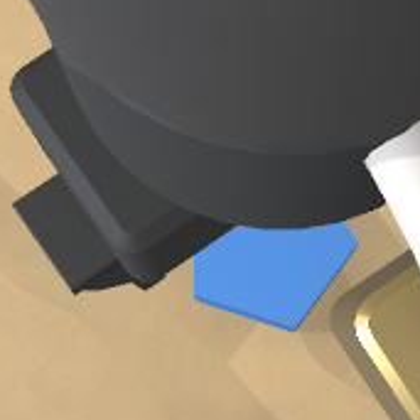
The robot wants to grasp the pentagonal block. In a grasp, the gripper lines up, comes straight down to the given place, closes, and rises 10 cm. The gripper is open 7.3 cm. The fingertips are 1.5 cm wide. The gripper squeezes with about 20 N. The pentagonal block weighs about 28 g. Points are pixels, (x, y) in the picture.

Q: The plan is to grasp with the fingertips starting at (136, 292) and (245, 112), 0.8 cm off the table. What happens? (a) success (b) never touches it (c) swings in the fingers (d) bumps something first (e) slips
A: e
